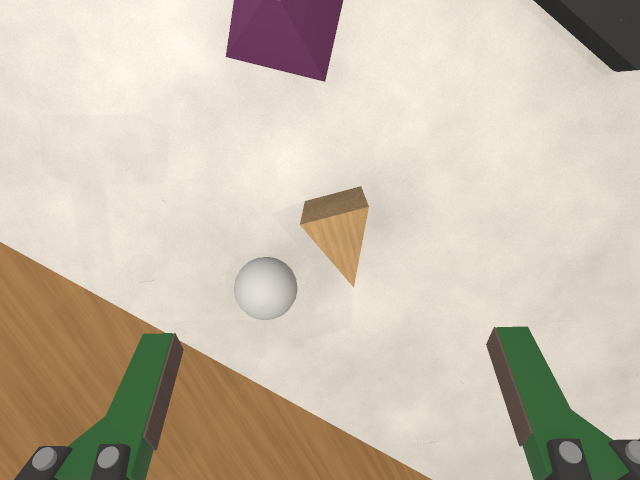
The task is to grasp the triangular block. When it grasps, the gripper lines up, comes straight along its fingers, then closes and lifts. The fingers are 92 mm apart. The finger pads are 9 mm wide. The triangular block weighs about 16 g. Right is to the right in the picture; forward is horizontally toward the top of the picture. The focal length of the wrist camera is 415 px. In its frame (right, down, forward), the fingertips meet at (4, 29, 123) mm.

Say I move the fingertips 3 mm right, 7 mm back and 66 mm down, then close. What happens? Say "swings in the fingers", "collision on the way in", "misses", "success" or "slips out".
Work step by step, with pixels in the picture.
Open fingertips: (236, 274) and (439, 270)
Their height above the table: 51 mm
Way in: clear.
Between the pads: nothing. They close 5 mm short of it.
Answer: misses
